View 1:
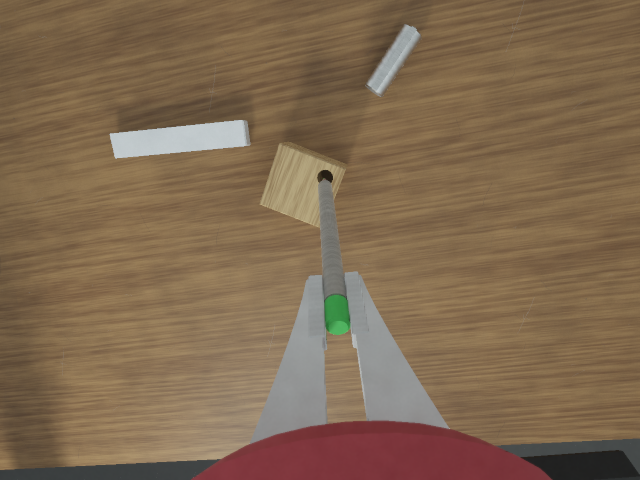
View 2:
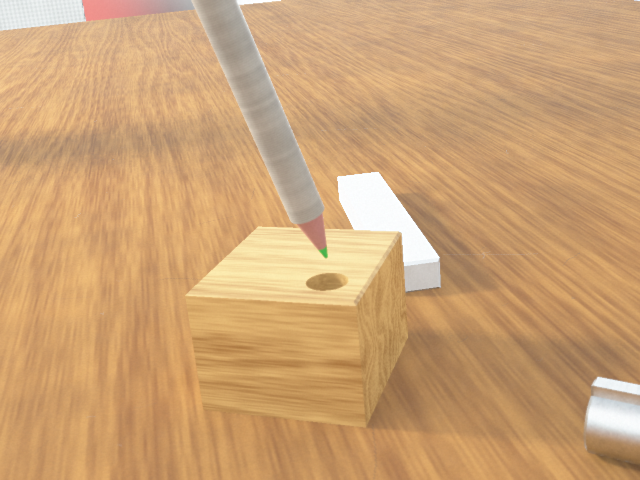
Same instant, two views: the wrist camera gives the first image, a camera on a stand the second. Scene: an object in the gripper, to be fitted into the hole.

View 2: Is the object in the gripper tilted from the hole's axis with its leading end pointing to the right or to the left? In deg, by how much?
16° right
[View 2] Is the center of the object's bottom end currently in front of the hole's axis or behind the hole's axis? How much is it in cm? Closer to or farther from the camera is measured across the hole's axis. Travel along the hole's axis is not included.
0.01 cm behind
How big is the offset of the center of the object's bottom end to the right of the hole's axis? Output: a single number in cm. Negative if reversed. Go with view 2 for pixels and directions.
0.04
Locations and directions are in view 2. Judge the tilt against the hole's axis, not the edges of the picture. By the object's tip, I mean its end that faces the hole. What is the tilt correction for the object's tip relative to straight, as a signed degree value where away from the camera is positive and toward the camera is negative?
-8°
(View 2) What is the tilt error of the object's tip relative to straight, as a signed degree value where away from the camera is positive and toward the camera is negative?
+8°
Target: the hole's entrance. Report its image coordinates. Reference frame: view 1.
(325, 177)
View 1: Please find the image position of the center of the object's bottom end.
(324, 178)
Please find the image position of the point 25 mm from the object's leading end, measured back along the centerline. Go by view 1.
(325, 195)
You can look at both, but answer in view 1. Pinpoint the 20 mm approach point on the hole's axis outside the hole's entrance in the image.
(322, 181)
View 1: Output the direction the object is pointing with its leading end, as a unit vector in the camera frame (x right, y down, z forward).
[-0.02, -0.53, 0.85]
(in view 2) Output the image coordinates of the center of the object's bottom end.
(326, 257)
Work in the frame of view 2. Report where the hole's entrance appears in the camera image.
(327, 281)
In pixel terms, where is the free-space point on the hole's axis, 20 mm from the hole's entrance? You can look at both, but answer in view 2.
(320, 204)
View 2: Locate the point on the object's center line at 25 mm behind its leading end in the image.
(288, 169)
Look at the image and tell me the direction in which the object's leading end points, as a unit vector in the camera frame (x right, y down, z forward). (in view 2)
[0.35, 0.82, 0.45]
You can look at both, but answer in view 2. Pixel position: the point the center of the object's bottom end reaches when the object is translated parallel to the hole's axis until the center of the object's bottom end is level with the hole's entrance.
(328, 281)
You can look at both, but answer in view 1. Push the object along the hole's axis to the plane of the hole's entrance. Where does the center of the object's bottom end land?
(325, 177)
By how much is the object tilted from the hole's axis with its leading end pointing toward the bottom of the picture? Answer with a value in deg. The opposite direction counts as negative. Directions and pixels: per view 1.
-16
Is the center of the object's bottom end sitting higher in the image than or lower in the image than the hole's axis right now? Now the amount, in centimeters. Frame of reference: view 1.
0.04 cm higher
